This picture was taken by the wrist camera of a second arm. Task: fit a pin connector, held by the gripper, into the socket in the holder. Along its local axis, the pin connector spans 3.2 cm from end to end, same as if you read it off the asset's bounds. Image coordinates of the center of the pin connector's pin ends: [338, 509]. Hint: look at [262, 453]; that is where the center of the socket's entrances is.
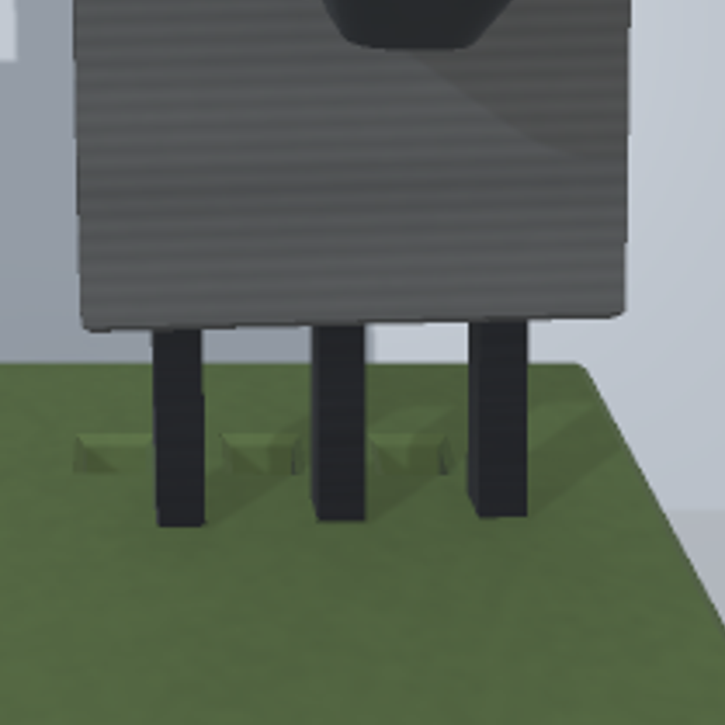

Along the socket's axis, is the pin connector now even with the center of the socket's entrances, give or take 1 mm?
yes
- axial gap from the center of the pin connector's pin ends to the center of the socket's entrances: 0.2 mm
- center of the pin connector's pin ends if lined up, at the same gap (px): [262, 449]
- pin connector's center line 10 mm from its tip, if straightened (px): [337, 209]
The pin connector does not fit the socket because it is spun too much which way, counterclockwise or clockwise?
counterclockwise
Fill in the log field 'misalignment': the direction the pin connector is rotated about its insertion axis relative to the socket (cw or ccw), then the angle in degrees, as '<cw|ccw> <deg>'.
ccw 3
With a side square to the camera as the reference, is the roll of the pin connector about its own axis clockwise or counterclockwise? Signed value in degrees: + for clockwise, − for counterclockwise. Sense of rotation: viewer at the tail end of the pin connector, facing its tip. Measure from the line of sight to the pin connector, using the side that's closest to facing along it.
-9
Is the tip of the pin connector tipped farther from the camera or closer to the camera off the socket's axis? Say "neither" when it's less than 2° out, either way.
neither
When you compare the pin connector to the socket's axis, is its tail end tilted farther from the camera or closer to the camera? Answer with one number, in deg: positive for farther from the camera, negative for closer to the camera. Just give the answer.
1
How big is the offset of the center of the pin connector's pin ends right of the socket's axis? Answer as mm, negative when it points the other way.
2.5
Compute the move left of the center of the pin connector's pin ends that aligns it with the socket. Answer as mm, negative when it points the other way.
2.5
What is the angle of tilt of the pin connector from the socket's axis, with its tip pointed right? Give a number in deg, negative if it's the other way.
0
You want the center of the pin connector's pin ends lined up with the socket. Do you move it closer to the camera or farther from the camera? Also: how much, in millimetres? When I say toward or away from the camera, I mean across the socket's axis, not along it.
3.6 mm farther
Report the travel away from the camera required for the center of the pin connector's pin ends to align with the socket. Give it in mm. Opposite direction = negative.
3.6
